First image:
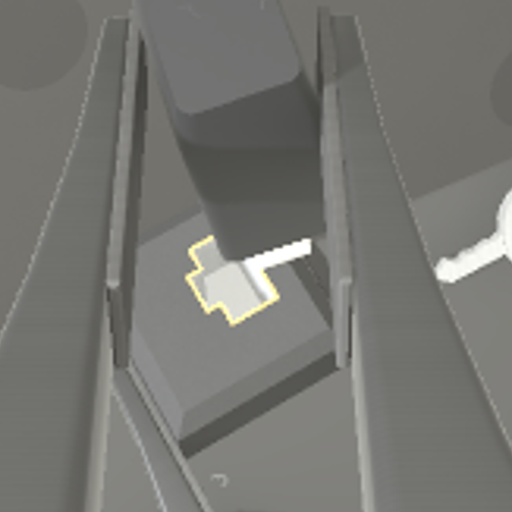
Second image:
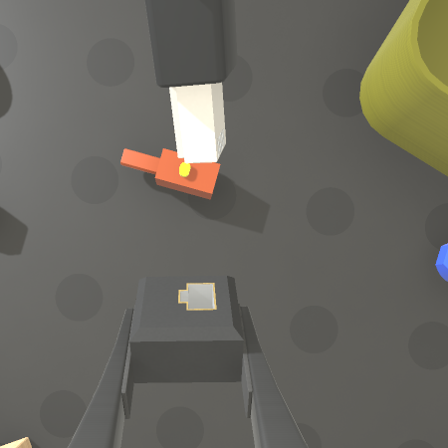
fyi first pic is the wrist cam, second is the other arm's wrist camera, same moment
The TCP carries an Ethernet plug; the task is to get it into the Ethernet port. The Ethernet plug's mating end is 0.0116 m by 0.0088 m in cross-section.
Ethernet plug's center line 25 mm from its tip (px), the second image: (193, 16)
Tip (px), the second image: (206, 153)
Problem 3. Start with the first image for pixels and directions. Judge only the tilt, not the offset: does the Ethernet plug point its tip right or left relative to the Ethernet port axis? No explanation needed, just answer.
Right
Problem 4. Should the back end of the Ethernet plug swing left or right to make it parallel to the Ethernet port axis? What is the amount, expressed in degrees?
Right, 5°
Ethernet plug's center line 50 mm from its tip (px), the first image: (222, 45)
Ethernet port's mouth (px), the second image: (200, 296)
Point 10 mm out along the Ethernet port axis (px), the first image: (231, 251)
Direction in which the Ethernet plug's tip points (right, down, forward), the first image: [0.12, 0.44, 0.89]
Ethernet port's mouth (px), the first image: (233, 273)
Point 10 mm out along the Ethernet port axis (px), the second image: (200, 264)
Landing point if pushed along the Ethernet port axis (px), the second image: (206, 312)
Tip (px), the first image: (268, 216)
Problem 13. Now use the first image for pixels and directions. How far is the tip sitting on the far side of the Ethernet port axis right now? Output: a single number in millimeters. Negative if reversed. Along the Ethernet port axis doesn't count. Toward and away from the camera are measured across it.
-6.3
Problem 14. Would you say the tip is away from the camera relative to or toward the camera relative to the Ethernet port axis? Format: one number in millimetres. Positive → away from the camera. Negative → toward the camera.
-6.3
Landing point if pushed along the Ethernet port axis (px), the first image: (267, 315)
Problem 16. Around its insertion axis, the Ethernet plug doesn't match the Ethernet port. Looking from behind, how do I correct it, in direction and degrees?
Counter-clockwise by 13°
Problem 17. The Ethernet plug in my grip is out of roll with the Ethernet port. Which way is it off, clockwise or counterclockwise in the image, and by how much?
Clockwise, by 13°.
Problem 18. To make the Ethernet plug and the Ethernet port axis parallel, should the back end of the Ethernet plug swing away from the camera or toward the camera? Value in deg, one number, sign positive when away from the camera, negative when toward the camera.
2
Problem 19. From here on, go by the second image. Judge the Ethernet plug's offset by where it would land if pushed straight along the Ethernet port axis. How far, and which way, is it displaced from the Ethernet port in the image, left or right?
1.3 mm right
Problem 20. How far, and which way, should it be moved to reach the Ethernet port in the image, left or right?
1.3 mm left
